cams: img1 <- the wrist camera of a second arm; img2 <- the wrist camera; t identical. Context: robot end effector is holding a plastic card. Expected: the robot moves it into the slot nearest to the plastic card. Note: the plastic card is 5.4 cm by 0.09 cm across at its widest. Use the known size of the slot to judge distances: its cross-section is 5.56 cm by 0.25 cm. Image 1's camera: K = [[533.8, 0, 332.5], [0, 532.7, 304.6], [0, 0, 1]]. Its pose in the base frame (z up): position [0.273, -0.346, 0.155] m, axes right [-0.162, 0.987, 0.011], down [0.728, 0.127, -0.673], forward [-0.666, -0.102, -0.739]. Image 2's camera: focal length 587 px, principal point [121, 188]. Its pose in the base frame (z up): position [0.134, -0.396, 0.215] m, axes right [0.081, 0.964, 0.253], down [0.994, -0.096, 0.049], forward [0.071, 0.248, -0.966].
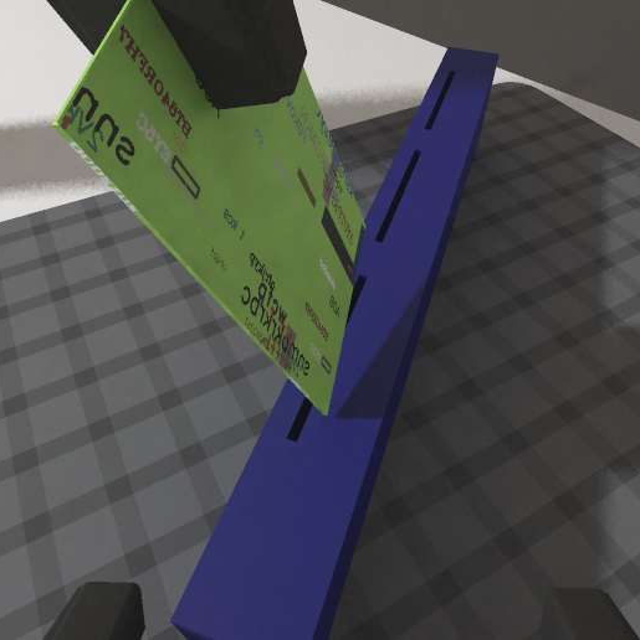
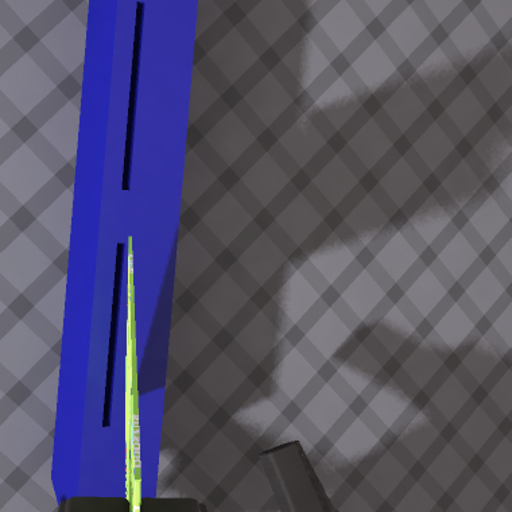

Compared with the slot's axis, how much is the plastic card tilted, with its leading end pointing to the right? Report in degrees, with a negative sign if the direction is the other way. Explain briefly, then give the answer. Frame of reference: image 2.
Leading end at [128, 324]
50 mm back along its center line: [130, 450]
If it were straight, that would be at [193, 390]
The difference has a component of 57.9 px to the left
At about 4.68 px/mm, that's 57.9 / 4.68 = 12.4 mm
Its tail end leans asin(12.4 / 50) = 14° that way, so its leading end points to the right
Answer: 14
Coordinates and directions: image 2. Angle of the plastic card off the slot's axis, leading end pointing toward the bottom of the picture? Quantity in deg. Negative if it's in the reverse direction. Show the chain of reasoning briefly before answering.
Leading end at [128, 324]
50 mm back along its center line: [130, 450]
If it were straight, that would be at [193, 390]
The difference has a component of 60.2 px toward the bottom of the picture
At about 4.78 px/mm, that's 60.2 / 4.78 = 12.6 mm
Its tail end leans asin(12.6 / 50) = 15° that way, so its leading end points toward the top of the picture
Answer: -15
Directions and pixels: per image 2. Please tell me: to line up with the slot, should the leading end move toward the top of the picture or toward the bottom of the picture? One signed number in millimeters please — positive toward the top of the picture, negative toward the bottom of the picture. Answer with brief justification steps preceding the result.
Leading end at [128, 324], slot at [113, 335]
Gap along the axis ≈ 8.2 mm
Pushed straight in, it lands at [121, 316]
Its miss has a component of 18.1 px toward the top of the picture
Scale that way ≈ 3.29 px/mm
Offset = 18.1 / 3.29 = 5.5 mm
Answer: -5.5
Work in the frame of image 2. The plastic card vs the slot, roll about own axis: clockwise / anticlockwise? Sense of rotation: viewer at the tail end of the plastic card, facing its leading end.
Anticlockwise
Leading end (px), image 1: [346, 312]
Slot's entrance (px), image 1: [332, 347]
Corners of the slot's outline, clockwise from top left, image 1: [359, 274], [367, 276], [296, 442], [286, 438]
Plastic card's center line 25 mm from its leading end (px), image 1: [315, 255]
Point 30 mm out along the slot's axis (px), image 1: [333, 261]
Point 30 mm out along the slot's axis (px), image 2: [142, 370]
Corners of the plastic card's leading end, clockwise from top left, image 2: [128, 241], [131, 241], [128, 399], [125, 399]
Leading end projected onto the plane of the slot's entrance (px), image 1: [345, 333]
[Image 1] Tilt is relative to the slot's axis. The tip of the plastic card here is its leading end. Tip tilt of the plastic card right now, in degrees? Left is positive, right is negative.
-17°
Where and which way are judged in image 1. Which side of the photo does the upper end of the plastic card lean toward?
The left.
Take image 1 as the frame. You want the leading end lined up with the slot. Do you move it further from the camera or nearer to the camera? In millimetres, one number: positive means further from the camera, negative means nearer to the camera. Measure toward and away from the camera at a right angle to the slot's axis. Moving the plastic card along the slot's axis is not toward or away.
-4.9
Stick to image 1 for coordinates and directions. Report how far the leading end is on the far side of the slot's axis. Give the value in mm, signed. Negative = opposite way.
4.9
